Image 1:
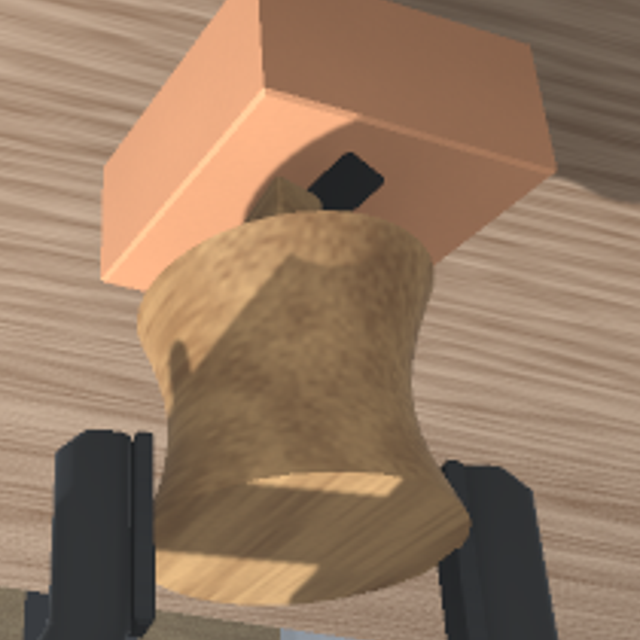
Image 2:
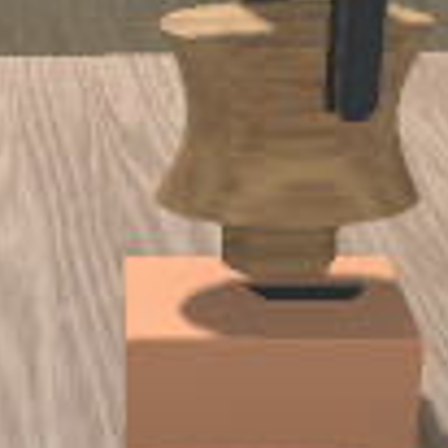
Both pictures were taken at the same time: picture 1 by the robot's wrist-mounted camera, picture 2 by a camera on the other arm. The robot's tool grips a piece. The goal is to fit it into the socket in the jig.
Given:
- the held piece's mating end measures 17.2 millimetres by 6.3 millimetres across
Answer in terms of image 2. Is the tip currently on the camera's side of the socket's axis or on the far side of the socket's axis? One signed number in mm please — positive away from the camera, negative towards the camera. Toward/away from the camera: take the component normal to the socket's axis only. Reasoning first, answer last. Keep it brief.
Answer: Image 2: tip at [282, 267], socket at [307, 292]
Image 1: tip at [272, 222], socket at [327, 203]
Let g be the gap along the axis, d the offset away from image 2's camera, and s the offset to the right in image 2
s ≈ -3.8 mm
In image 2 it looks 3.4 mm out along the axis: 0.94 g + 0.35 d = 3.4
In image 1 it looks -5.9 mm across the axis (right is positive): -0.75 d + 0.66 s = -5.9
Solving: g = 1.9 mm, d = 4.5 mm
Answer: 4.5
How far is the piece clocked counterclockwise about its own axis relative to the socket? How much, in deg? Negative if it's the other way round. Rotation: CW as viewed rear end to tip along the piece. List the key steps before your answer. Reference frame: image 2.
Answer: Across its tip, its midline runs from [227, 270] to [336, 265]
Matched to the socket, that would run from [226, 267] to [337, 268]
So it's rolled about 7° counterclockwise
Answer: 7
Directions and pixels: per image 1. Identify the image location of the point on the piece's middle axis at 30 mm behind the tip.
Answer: [289, 487]
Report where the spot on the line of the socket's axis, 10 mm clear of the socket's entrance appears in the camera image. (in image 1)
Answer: [335, 283]
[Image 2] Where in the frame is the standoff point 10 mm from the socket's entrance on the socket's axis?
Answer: [311, 226]
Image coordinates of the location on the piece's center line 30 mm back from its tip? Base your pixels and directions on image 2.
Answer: [294, 64]
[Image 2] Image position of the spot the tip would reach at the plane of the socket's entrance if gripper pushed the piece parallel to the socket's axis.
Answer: [281, 280]
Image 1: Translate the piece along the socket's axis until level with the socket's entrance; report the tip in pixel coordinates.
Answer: [271, 207]
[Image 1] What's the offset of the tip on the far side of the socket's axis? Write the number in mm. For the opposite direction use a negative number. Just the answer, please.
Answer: 0.1
